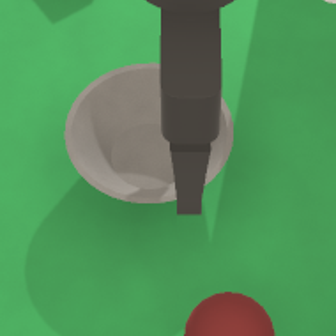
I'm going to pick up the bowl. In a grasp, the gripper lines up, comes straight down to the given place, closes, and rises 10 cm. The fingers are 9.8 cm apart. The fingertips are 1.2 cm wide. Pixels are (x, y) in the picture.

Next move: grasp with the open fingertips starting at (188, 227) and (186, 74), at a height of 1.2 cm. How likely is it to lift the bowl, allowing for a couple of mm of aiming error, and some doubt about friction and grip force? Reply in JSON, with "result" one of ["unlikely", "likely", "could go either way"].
{"result": "likely"}
